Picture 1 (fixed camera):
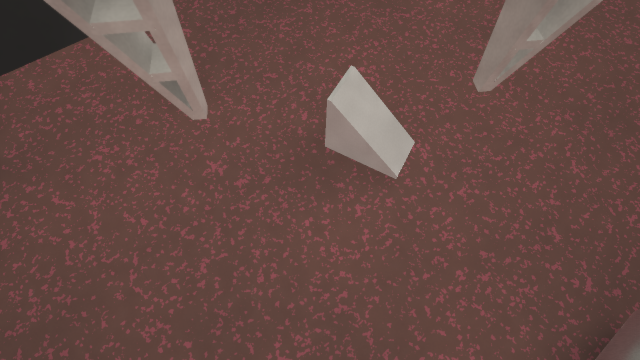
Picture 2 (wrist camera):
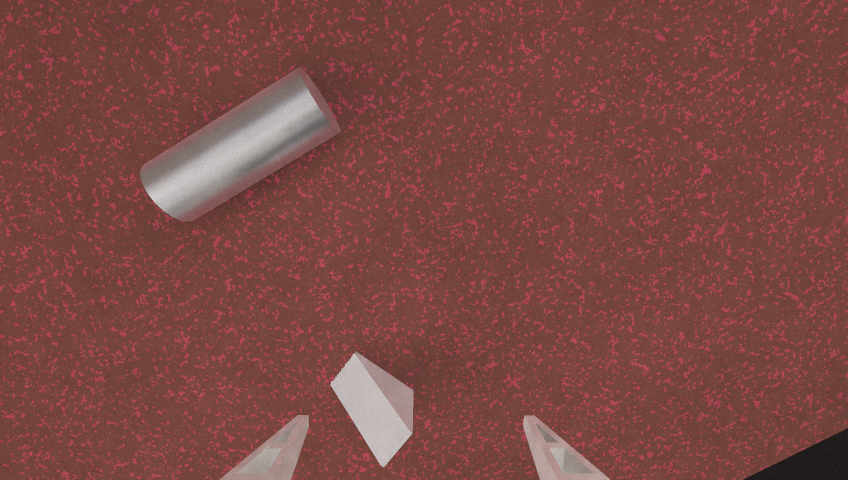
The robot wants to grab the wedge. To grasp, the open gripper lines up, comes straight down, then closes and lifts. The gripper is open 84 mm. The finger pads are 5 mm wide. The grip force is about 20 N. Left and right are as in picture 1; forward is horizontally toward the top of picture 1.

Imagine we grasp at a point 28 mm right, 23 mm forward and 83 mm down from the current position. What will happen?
It slips out as the fingers close.
